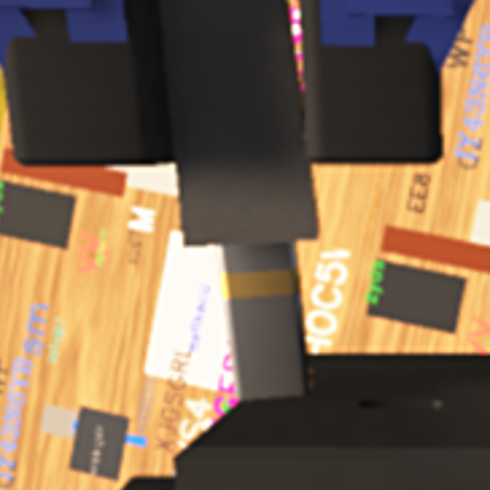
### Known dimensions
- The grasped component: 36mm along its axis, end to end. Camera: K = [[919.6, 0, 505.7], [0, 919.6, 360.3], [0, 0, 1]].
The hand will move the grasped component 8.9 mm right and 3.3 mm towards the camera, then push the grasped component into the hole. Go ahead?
Not yet. Swing the grasped component's tail end 3° right and 4° away from the camera, pivoting on its tip. Turn it 11° clockwise, as seen from its tail end. Then make that move, and slide it straight in.
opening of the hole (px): [400, 403]
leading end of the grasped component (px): [273, 394]
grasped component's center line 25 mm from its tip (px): [231, 31]
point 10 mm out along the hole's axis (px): [396, 264]
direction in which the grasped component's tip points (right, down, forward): [0.03, 0.95, 0.30]
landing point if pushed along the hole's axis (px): [274, 398]
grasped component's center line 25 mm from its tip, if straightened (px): [251, 33]
